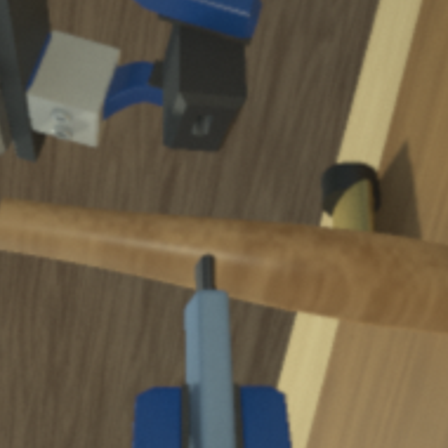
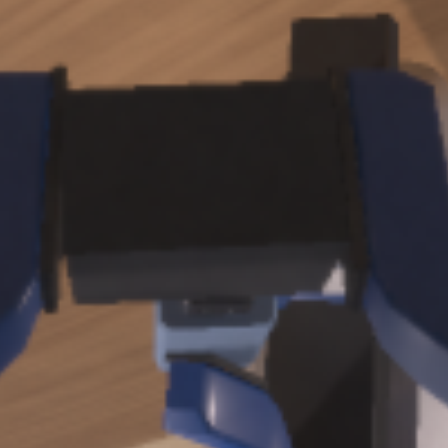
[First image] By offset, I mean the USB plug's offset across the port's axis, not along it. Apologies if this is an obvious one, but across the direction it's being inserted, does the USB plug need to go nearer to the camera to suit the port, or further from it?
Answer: further

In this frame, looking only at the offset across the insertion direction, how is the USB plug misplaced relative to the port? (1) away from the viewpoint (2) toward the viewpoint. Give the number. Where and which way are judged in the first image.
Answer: 2
